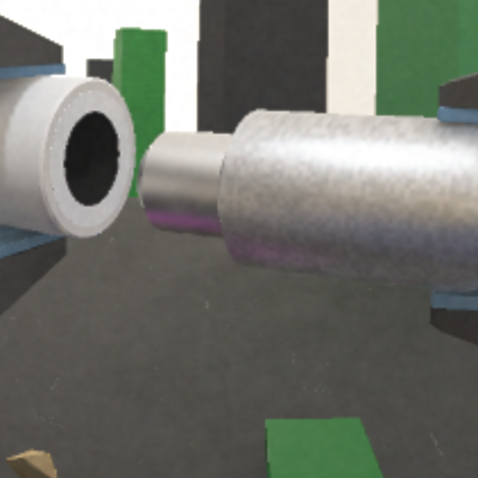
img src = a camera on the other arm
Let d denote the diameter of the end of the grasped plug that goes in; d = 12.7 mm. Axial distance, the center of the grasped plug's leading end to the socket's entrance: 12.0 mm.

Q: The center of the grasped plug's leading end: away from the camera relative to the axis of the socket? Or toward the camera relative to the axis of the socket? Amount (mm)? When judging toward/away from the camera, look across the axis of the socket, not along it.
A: 2.6 mm toward
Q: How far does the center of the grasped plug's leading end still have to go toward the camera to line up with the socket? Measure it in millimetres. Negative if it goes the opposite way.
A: -2.6
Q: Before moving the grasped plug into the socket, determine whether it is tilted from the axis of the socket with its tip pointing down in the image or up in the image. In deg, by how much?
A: 0.4° down
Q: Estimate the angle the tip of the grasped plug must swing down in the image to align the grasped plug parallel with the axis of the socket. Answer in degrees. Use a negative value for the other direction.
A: -0.4
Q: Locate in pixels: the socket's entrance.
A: (92, 159)
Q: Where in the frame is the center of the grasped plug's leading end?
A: (156, 179)
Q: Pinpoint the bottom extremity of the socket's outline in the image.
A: (88, 206)
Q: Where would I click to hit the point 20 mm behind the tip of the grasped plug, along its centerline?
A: (303, 193)
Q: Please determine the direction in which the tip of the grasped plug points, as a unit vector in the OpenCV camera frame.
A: [-0.93, -0.01, 0.37]
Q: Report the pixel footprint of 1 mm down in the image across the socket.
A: 7.3
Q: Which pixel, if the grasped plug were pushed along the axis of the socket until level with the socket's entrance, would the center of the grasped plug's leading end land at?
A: (80, 170)
